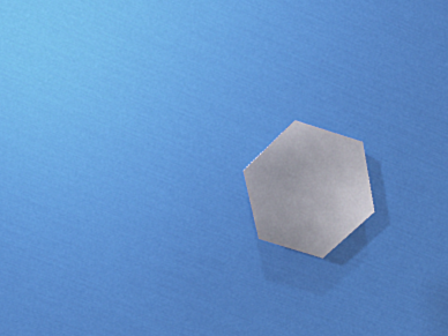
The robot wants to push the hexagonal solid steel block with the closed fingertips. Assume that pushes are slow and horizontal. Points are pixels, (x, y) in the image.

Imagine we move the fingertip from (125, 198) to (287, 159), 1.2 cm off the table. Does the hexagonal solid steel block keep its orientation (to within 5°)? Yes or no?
No
